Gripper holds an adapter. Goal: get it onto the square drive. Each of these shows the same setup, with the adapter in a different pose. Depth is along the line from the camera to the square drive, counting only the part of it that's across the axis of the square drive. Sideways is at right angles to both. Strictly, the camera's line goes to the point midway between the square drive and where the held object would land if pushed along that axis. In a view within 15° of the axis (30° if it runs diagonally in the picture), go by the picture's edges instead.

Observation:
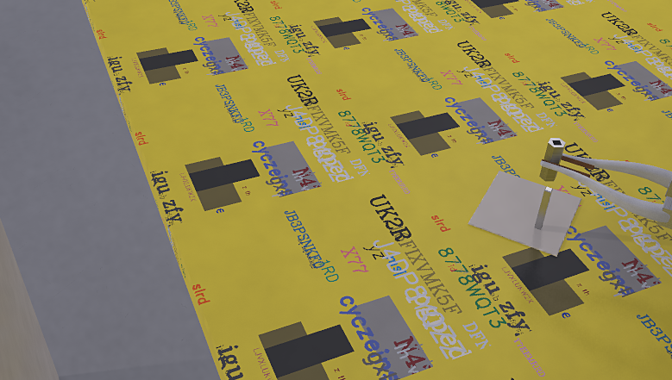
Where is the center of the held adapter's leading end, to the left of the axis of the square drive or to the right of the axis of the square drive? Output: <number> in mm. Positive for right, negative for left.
-3.6

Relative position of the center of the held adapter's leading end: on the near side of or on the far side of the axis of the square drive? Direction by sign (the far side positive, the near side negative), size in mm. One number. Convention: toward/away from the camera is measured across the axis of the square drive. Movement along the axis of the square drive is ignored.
+2.6

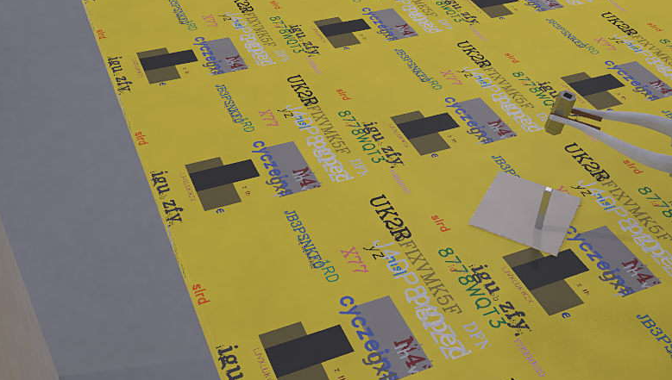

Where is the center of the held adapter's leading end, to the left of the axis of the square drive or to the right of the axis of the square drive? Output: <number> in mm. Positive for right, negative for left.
-10.1

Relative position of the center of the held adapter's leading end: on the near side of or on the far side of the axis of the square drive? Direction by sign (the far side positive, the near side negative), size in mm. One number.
+16.1

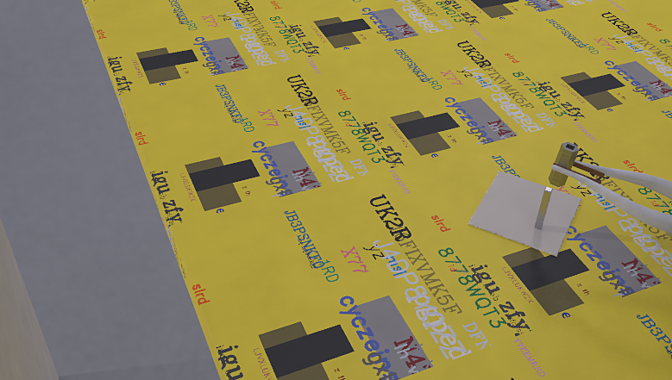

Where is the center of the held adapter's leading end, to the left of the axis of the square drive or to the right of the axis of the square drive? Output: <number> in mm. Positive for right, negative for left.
+4.6

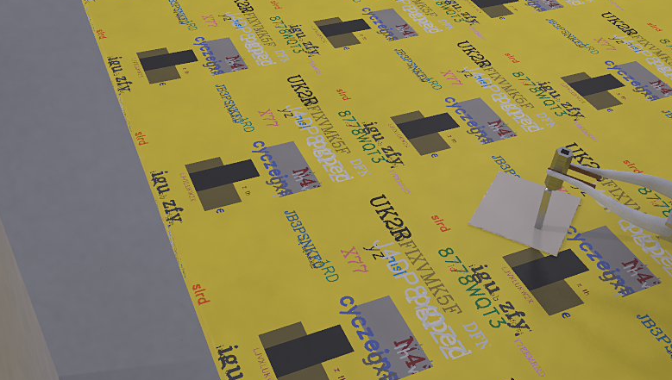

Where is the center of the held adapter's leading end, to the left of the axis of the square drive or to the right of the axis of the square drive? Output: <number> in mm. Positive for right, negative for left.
+2.3

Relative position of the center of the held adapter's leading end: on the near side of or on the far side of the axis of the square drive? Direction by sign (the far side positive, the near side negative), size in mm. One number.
-0.3

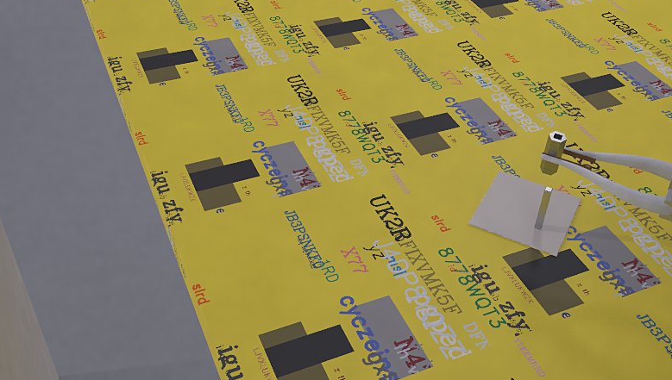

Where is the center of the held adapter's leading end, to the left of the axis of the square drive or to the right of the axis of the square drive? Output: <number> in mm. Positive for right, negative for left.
-4.7

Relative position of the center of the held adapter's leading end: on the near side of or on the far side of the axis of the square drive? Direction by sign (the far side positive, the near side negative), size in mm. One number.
+0.7

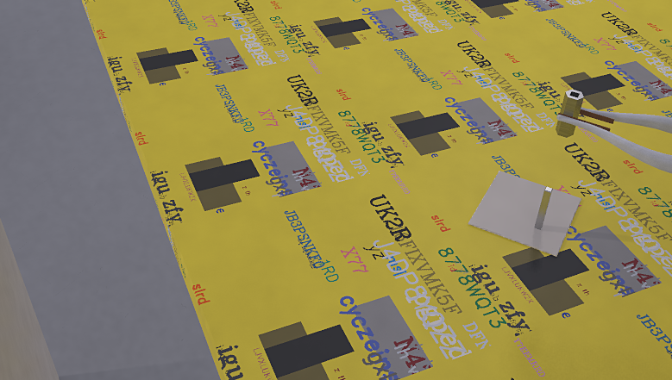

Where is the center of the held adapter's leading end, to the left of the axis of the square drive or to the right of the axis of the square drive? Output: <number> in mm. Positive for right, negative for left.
0.0

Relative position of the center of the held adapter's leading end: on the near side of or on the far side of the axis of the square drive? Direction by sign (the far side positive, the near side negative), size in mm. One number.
0.0

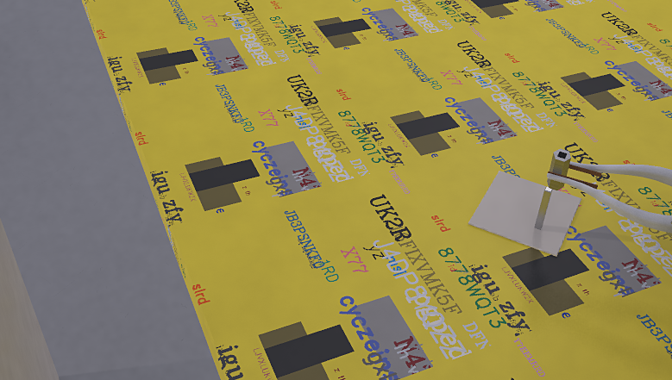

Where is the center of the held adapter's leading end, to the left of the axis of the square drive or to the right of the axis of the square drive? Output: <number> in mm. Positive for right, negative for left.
+4.3

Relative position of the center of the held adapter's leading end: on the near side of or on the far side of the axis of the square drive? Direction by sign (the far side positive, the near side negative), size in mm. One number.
-0.5

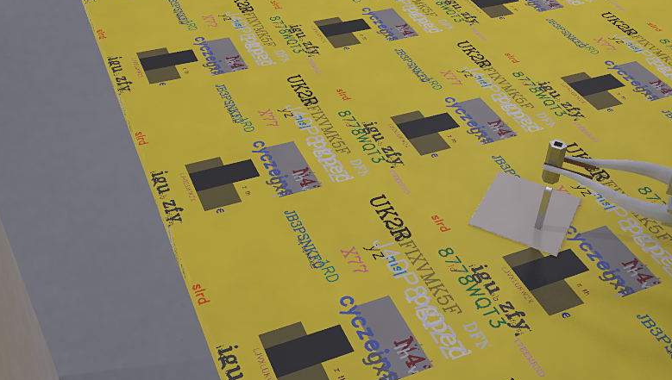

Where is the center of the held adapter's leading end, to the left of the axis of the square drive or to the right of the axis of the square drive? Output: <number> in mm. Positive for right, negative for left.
-1.3

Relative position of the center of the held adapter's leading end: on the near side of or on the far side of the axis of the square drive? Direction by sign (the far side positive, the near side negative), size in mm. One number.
+2.1
